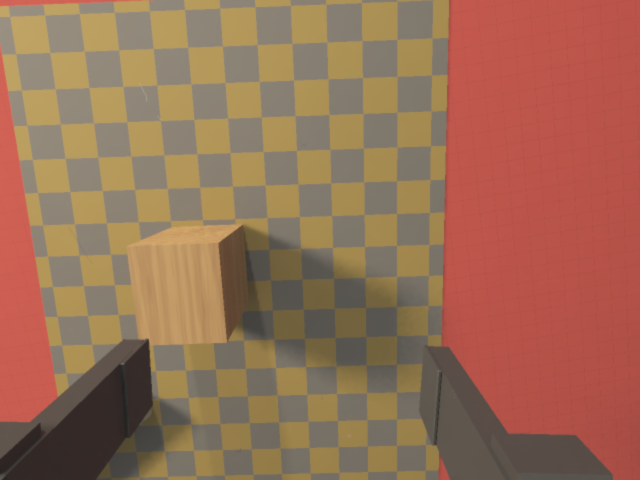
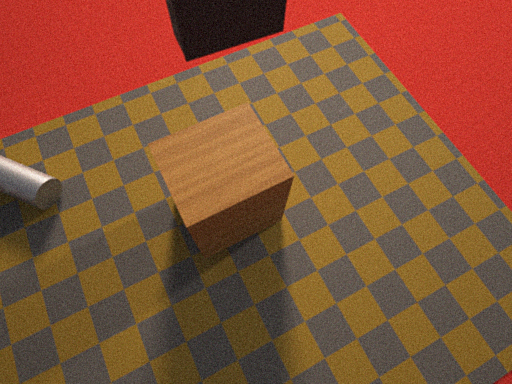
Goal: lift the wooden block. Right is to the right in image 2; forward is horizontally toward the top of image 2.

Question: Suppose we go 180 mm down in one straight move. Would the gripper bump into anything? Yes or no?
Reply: Yes
